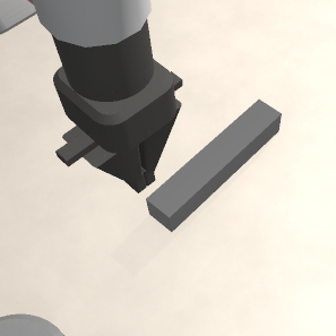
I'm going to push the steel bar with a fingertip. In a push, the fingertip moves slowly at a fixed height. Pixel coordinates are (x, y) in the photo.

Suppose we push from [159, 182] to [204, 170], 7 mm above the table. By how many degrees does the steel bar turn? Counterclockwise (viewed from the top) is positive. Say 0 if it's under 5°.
10
